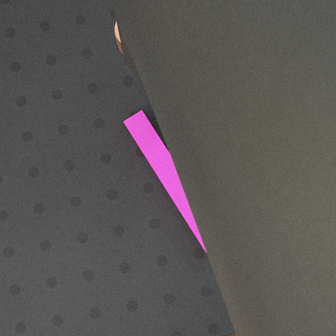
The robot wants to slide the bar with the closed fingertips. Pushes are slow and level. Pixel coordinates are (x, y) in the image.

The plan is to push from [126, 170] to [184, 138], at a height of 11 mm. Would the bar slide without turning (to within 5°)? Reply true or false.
false
